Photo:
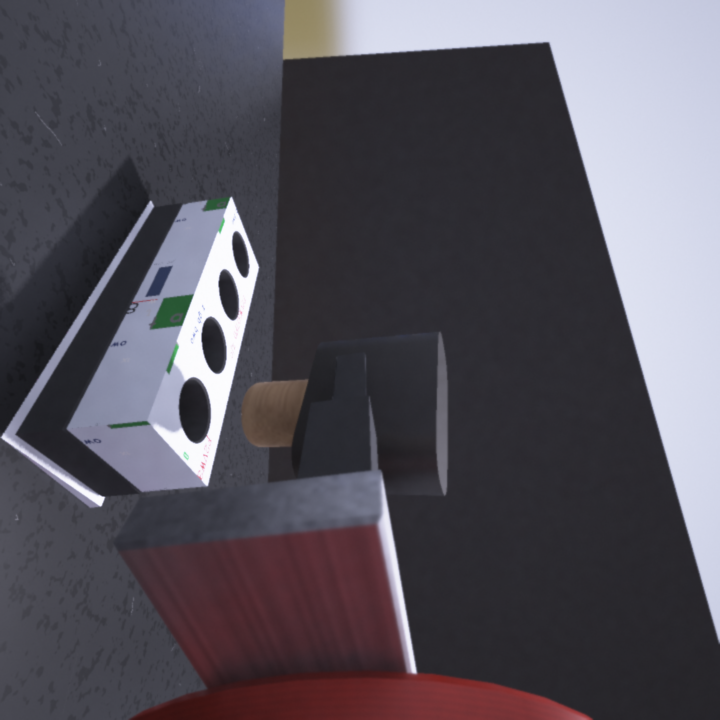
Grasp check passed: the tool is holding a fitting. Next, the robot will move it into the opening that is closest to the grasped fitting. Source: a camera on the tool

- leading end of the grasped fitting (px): (258, 414)
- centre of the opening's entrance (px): (196, 410)
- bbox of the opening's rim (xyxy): [180, 379, 210, 441]
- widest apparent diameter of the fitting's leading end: 61 px
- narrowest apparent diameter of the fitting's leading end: 31 px
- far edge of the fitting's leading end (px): (272, 413)
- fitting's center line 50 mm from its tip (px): (383, 409)
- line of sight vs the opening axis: 63°
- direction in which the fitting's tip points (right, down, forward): [-0.96, 0.07, 0.28]
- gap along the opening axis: 25.7 mm
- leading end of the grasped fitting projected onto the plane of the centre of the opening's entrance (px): (194, 420)
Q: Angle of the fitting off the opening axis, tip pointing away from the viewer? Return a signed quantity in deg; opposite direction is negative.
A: 11
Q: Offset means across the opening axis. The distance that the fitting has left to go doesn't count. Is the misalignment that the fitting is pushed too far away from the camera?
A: No
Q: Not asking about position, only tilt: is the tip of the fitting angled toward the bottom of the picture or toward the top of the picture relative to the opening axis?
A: up
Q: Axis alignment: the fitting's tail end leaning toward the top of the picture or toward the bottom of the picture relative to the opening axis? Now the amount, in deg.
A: down, 3°
